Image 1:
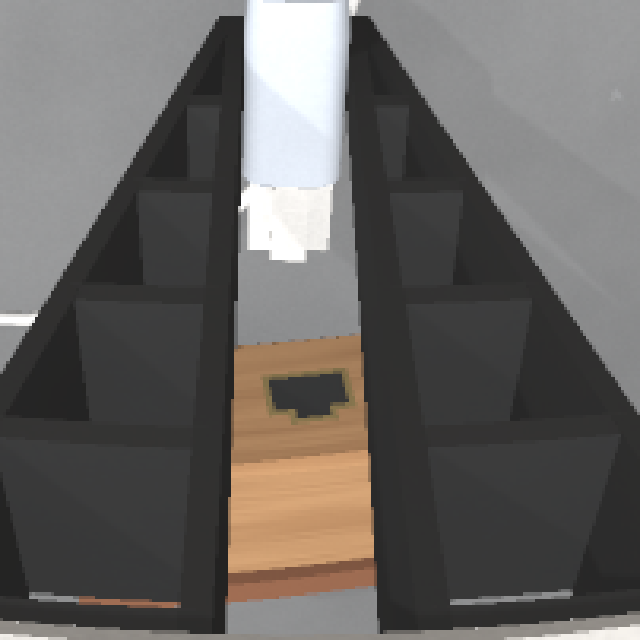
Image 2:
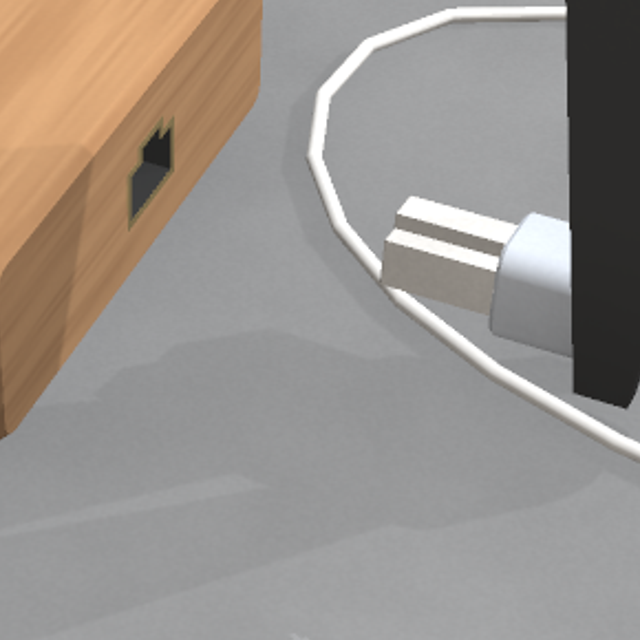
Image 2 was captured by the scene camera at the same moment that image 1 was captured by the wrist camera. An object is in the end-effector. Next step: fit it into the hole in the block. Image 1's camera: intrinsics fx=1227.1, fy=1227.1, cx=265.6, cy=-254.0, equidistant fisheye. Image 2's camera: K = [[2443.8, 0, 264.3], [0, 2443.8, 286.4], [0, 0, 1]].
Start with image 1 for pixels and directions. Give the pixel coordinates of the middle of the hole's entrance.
(308, 391)

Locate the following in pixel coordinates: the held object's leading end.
(287, 237)

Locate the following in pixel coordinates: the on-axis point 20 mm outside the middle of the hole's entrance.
(311, 307)

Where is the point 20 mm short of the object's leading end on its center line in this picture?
(292, 132)

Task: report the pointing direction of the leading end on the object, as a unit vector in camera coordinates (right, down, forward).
[-0.02, 0.94, 0.33]

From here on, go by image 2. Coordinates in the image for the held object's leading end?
(397, 241)

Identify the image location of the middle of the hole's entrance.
(151, 173)

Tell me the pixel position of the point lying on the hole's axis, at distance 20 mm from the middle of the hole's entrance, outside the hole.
(293, 213)

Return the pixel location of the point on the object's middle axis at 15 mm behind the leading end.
(508, 272)

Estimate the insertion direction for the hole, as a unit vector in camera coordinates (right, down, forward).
[-0.92, -0.27, 0.28]

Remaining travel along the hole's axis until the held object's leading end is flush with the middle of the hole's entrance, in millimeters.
33.1 mm

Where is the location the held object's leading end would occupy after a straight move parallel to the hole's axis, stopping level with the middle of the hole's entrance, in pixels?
(162, 173)

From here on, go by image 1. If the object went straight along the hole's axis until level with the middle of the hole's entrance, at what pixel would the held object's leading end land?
(285, 382)

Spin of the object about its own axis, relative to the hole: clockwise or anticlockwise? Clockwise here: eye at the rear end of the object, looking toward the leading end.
Clockwise

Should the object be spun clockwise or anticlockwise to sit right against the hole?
anticlockwise

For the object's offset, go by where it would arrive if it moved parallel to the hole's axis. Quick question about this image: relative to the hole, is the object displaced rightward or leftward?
It's displaced leftward.

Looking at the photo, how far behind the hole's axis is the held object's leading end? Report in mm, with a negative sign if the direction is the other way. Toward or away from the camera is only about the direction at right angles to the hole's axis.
1.9

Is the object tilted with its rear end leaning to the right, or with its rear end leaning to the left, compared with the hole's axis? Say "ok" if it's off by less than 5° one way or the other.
ok
